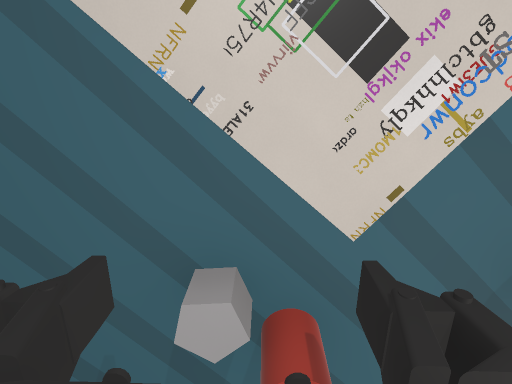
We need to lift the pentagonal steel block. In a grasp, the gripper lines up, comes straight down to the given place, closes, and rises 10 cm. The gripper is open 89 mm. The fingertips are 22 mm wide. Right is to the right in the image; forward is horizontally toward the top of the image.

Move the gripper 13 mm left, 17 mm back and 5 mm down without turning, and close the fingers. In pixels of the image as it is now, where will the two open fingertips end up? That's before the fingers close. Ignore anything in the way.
(90, 310) and (316, 315)

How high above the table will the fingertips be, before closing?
35 mm

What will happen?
The fingers miss it, and close on air.
